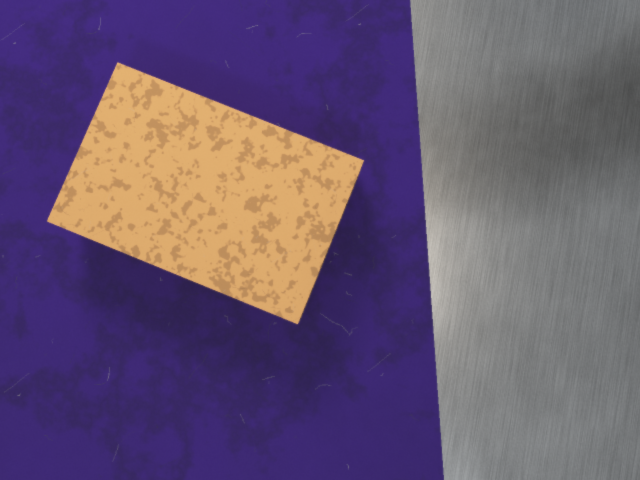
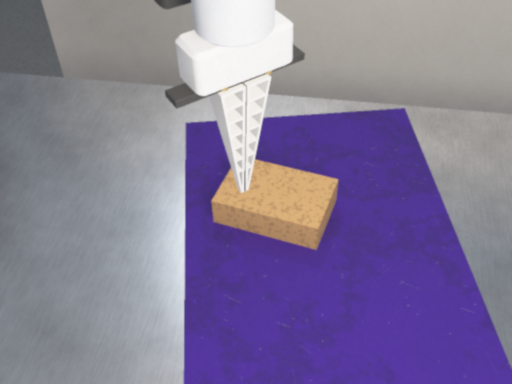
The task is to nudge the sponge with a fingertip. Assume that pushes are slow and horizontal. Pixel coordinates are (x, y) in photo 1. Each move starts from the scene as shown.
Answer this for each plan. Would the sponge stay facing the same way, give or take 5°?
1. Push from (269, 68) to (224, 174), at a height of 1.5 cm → Yes
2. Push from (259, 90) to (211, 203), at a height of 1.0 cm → Yes
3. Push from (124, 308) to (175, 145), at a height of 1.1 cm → No
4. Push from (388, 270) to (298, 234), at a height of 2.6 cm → Yes
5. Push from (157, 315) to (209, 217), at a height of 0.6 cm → Yes
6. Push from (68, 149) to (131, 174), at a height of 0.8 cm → Yes
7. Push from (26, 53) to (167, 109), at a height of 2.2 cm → No
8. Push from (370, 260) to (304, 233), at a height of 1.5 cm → Yes
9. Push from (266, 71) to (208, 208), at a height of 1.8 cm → Yes
